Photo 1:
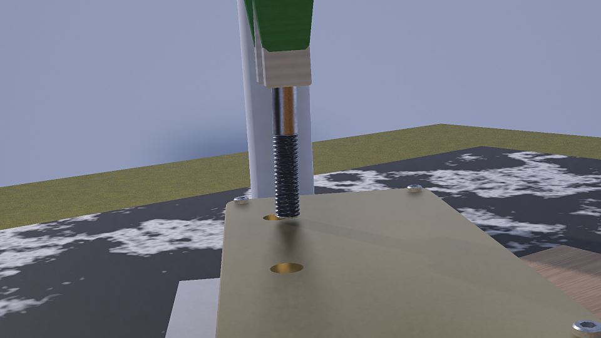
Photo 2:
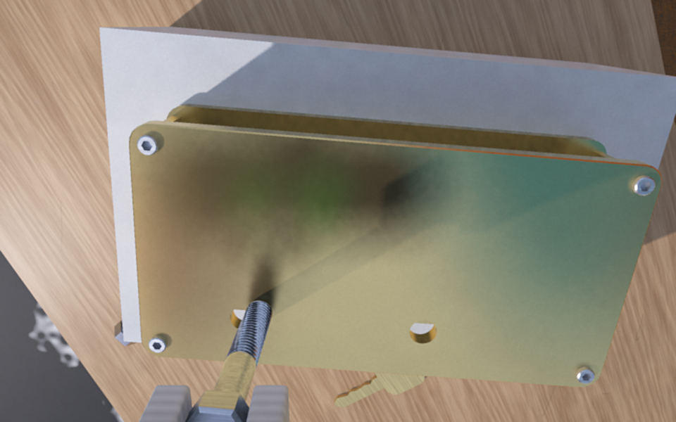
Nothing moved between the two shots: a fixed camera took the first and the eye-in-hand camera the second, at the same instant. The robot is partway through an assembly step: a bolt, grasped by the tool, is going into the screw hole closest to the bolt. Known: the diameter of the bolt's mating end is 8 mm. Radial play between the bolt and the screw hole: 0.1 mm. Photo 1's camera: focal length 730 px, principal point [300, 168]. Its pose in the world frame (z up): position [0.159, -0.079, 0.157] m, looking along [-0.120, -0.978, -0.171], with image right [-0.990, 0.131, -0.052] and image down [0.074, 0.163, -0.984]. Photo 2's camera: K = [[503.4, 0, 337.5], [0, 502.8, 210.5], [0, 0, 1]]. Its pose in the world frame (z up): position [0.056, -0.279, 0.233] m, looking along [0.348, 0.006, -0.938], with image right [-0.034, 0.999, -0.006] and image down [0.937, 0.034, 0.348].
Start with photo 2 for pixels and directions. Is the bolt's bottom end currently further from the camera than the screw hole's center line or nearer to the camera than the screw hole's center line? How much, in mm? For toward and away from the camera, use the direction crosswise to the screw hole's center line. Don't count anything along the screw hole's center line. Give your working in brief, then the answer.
Photo 2: tip at [259, 311], screw hole at [244, 318]
Photo 1: tip at [287, 216], screw hole at [275, 217]
Let g be the gap along the axis, d the offset away from photo 2's camera, and s the offset to the right in photo 2
s ≈ 3.8 mm
In photo 2 it looks -3.2 mm out along the axis: 0.56 g + 0.83 d - 0.02 s = -3.2
In photo 1 it looks 0.1 mm out along the axis: 0.97 g + 0.05 d - 0.23 s = 0.1
Solving: g = 1.2 mm, d = -4.6 mm
Answer: nearer, 4.6 mm
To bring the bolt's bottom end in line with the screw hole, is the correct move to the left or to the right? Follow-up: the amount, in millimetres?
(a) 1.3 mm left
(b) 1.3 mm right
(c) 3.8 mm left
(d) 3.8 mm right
c
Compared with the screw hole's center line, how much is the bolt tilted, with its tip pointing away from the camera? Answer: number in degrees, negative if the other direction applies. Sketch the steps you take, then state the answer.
Tip at [259, 311]
30 mm back along its center line: [236, 375]
If it were straight, that would be at [240, 378]
The difference has a component of 2.3 px nearer to the camera
At about 3.42 px/mm, that's 2.3 / 3.42 = 0.7 mm
Its tail end leans asin(0.7 / 30) = 1° that way, so its tip points further from the camera
Answer: +1
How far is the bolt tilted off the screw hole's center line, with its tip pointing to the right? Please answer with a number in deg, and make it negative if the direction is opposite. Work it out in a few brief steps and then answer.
Tip at [259, 311]
30 mm back along its center line: [236, 375]
If it were straight, that would be at [240, 378]
The difference has a component of 4.5 px to the left
At about 4.2 px/mm, that's 4.5 / 4.2 = 1.1 mm
Its tail end leans asin(1.1 / 30) = 2° that way, so its tip points to the right
Answer: +2
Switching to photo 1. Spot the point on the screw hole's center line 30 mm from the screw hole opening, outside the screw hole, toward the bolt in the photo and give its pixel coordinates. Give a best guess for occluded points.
[270, 123]
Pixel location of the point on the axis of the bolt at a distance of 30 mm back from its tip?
[285, 120]
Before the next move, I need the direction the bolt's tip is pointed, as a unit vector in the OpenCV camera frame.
[0.02, 0.99, 0.14]
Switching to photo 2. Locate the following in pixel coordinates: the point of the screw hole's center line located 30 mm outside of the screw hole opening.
[221, 386]
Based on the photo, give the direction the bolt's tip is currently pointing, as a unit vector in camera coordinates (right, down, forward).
[0.03, -0.32, 0.95]
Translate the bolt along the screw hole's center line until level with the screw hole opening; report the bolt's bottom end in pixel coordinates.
[260, 309]
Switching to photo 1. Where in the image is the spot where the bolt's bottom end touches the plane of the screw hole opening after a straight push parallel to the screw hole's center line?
[287, 219]
